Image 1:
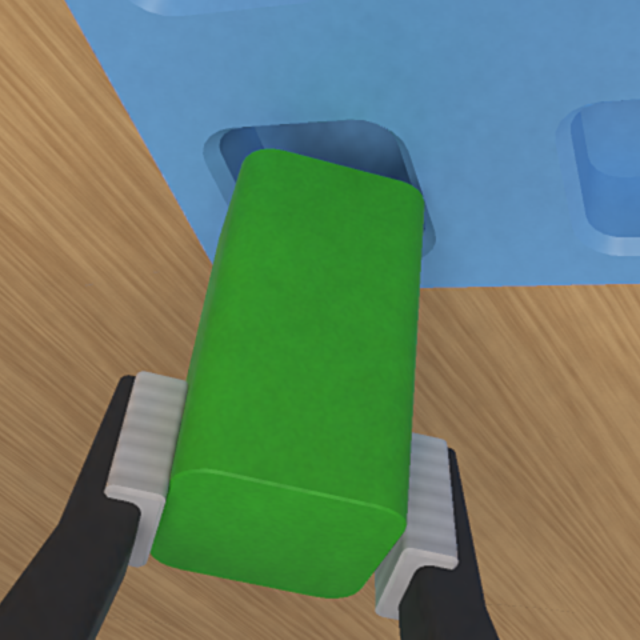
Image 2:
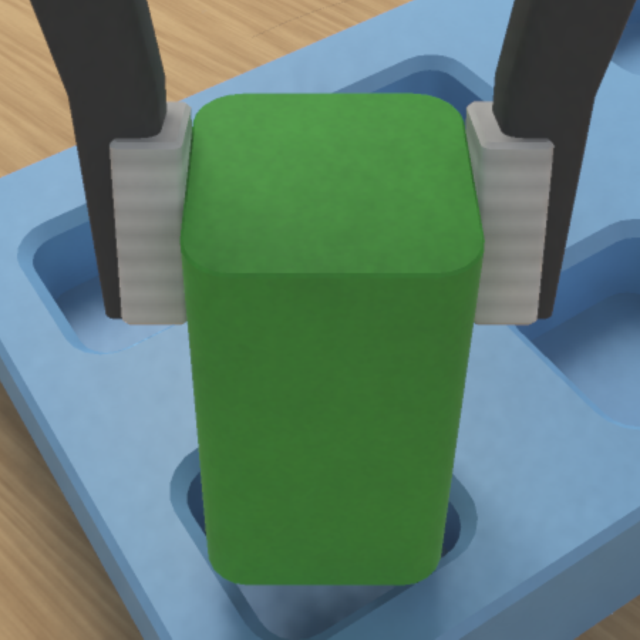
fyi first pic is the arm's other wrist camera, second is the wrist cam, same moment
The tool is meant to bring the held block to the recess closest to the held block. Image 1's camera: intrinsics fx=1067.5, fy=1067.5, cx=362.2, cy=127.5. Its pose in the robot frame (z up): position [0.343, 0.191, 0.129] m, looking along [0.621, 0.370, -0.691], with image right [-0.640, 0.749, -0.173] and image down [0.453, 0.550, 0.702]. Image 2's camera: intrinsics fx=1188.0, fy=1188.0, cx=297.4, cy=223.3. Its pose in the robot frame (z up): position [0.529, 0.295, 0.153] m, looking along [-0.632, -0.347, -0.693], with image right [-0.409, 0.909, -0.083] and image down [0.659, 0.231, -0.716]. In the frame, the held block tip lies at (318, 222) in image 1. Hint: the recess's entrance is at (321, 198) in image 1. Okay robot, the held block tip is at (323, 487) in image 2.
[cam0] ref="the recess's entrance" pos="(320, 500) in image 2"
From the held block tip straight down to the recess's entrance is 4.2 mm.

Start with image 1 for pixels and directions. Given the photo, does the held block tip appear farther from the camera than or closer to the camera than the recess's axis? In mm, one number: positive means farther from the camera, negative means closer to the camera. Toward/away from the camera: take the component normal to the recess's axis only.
+1
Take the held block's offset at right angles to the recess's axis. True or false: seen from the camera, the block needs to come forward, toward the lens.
True
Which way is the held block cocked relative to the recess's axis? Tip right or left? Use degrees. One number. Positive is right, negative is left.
-5
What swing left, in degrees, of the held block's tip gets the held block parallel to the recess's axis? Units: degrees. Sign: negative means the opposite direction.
-5
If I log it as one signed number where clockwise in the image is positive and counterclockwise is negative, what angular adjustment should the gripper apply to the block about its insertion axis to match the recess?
-31°
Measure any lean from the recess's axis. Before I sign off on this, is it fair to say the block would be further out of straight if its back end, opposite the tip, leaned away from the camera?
No
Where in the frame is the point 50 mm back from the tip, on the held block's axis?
(271, 540)
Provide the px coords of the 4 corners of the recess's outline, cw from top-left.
(205, 139), (386, 127), (430, 253), (265, 258)
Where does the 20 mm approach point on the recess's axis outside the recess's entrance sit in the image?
(293, 303)
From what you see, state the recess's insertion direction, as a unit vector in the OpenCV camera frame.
[0.17, -0.70, 0.69]
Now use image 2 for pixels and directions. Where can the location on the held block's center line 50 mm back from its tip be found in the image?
(330, 176)
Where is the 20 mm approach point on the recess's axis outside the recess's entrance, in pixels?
(307, 404)
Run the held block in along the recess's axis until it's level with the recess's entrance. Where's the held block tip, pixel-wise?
(325, 505)
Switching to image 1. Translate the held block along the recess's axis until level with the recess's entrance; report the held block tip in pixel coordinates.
(324, 202)
